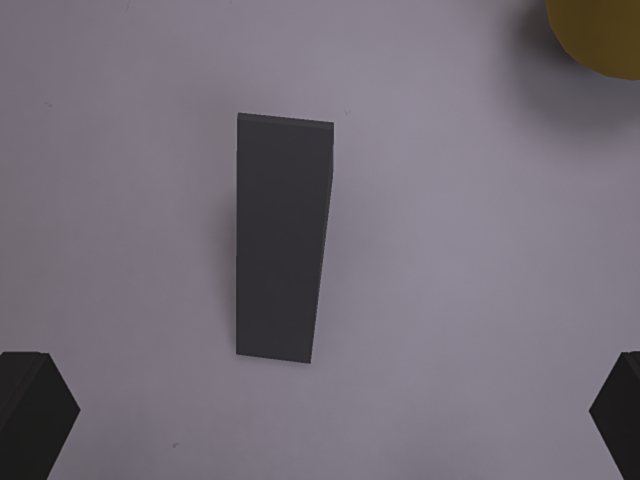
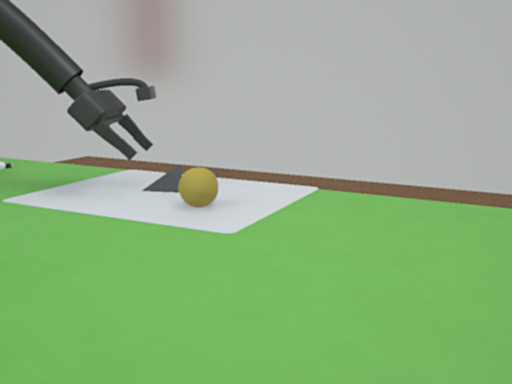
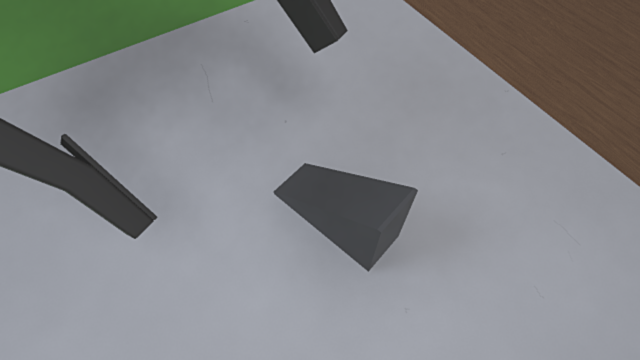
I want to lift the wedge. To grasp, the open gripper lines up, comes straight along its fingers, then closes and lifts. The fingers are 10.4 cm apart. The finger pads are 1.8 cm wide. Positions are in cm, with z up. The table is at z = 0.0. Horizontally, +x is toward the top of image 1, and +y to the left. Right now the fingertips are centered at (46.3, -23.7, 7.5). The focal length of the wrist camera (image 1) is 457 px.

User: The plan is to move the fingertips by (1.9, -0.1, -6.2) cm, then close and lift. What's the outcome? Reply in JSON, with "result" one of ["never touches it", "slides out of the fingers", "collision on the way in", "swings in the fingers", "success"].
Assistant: {"result": "success"}
